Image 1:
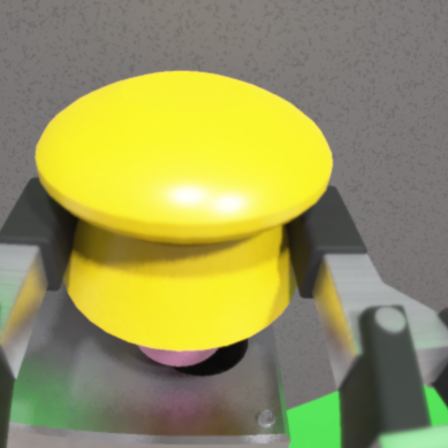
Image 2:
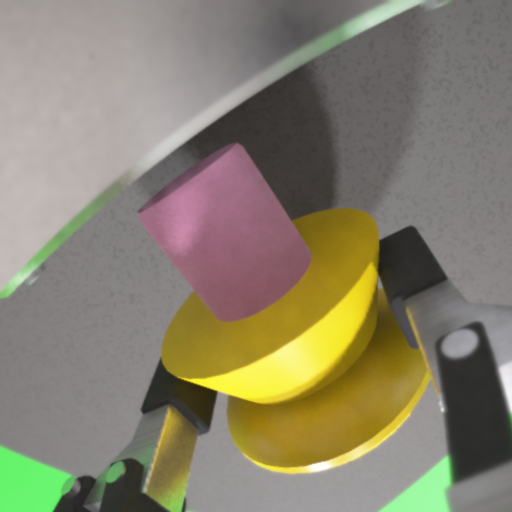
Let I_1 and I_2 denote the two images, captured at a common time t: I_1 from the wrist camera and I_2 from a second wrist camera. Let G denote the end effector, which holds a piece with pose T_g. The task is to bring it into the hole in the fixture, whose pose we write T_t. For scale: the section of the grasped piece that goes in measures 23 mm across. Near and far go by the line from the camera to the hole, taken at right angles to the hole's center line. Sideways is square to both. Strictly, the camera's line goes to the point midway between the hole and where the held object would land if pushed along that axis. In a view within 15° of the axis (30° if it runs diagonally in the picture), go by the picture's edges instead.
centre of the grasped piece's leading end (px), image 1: [178, 331]
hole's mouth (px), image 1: [201, 339]
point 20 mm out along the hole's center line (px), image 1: [204, 284]
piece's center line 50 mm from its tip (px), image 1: [183, 154]
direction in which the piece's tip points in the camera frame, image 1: [0.00, 0.83, 0.56]
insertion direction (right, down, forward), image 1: [0.03, 0.85, 0.53]
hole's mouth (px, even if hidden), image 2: [144, 165]
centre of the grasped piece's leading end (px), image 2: [185, 176]
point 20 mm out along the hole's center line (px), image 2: [207, 242]
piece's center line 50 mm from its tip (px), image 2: [318, 362]
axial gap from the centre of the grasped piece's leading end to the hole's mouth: 6 mm
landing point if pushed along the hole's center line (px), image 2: [165, 149]
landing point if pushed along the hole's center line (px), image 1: [178, 346]

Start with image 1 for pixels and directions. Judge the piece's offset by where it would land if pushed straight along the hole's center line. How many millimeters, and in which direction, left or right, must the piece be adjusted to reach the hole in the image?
6 mm, right

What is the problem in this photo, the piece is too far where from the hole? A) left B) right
A

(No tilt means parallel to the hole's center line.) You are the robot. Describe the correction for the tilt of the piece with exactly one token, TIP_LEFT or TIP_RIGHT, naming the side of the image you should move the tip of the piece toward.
TIP_RIGHT

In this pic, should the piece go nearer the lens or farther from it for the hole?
Farther

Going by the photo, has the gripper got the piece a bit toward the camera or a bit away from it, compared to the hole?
A bit toward the camera, 3 mm.

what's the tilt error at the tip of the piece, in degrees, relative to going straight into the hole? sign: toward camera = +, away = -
-2°

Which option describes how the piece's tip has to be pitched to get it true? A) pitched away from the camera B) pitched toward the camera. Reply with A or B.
B
